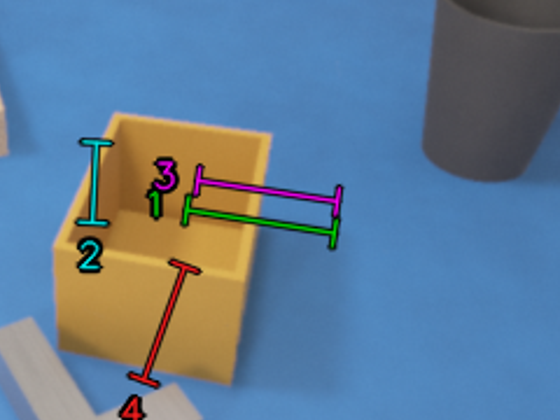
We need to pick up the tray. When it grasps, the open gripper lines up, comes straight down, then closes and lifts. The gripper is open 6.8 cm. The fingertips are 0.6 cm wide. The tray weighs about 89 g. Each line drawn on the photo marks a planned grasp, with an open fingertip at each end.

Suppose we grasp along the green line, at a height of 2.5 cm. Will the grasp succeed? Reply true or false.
true
